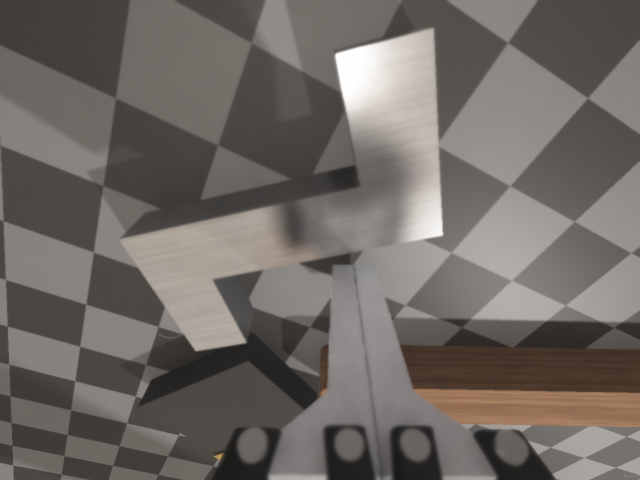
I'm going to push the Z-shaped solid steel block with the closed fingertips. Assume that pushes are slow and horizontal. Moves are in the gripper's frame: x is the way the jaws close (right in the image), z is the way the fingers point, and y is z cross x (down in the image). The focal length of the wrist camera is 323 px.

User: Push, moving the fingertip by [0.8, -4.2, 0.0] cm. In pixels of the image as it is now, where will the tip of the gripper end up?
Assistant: [396, 151]

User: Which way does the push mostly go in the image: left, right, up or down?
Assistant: up

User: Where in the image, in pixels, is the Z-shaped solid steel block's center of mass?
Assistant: [282, 223]

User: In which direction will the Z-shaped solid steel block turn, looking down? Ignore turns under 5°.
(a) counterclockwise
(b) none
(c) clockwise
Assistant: a
